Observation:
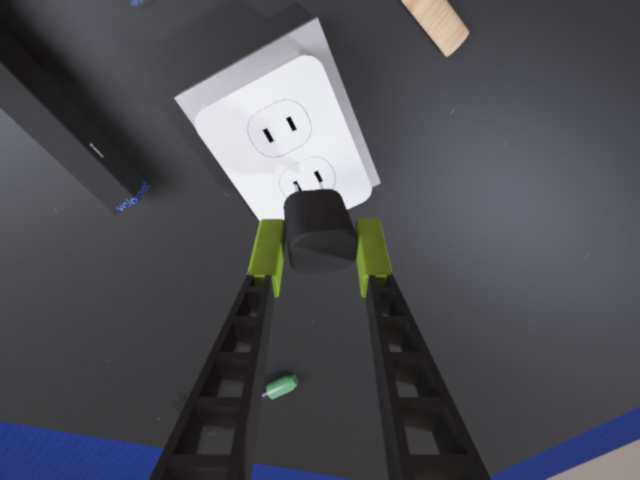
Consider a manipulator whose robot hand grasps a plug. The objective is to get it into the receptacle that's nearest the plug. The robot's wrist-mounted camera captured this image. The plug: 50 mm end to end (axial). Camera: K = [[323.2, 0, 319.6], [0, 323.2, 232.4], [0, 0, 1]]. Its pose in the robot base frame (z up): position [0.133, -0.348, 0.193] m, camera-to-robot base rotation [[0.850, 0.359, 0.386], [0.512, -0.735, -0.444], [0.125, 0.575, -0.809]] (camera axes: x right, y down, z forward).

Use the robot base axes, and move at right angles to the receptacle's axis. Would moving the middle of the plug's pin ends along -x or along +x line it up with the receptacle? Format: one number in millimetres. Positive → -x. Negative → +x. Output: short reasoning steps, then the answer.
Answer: Move right ≈ 0.6 mm, along [0.76, 0.65, 0.00]
Move farther from the camera ≈ 2.0 mm, along [0.65, -0.76, 0.00]
x: 0.6 × 0.76 + 2.0 × 0.65 = 1.8 mm
Answer: -1.8
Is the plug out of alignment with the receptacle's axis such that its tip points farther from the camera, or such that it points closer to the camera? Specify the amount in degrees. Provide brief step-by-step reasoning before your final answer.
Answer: Tip at [308, 188]
30 mm back along its center line: [316, 224]
If it were straight, that would be at [314, 220]
The difference has a component of 4.3 px farther from the camera
At about 1.88 px/mm, that's 4.3 / 1.88 = 2.3 mm
Its tail end leans asin(2.3 / 30) = 4° that way, so its tip points closer to the camera
Answer: closer, 4 degrees
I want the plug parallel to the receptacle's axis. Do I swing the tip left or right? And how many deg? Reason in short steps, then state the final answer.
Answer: Tip at [308, 188]
30 mm back along its center line: [316, 224]
If it were straight, that would be at [314, 220]
The difference has a component of 1.5 px right
At about 2.27 px/mm, that's 1.5 / 2.27 = 0.7 mm
Its tail end leans asin(0.7 / 30) = 1° that way, so its tip points left
Answer: right, 1 degree
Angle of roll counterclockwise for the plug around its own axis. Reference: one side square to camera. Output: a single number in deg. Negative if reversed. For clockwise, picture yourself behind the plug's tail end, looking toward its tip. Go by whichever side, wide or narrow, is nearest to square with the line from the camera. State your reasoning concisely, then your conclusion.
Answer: Across its tip, its midline runs from [294, 189] to [321, 187]
Square to the camera, that would run from [294, 191] to [321, 185]
So it's rolled about 11° clockwise
Answer: -11
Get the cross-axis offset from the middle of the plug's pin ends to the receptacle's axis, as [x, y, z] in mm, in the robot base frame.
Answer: [1.7, -1.1, 0.0]
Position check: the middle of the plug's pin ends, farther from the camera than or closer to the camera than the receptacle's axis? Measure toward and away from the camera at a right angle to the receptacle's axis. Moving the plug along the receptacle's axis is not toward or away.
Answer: closer
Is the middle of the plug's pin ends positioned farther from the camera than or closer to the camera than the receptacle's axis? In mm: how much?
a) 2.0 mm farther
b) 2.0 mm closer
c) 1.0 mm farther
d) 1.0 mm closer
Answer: b
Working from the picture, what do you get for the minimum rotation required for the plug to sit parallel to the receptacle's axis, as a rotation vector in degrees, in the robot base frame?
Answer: [-3, -4, 0]
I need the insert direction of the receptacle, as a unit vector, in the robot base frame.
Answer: [0.00, 0.00, -1.00]
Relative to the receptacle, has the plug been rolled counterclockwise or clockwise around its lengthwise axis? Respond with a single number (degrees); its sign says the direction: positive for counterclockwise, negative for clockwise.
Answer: -24
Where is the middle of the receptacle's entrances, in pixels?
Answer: [307, 181]
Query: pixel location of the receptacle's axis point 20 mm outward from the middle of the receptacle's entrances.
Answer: [311, 199]
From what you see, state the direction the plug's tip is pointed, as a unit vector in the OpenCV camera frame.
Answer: [-0.16, -0.63, 0.76]
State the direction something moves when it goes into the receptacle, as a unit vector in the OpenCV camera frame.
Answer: [-0.13, -0.57, 0.81]
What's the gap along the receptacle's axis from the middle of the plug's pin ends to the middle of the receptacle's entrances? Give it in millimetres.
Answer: 11.6 mm
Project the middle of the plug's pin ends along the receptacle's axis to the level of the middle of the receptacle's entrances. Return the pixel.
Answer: [306, 178]
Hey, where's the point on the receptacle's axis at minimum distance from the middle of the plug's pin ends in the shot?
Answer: [310, 191]
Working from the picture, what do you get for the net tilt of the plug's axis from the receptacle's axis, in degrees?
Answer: 5 degrees
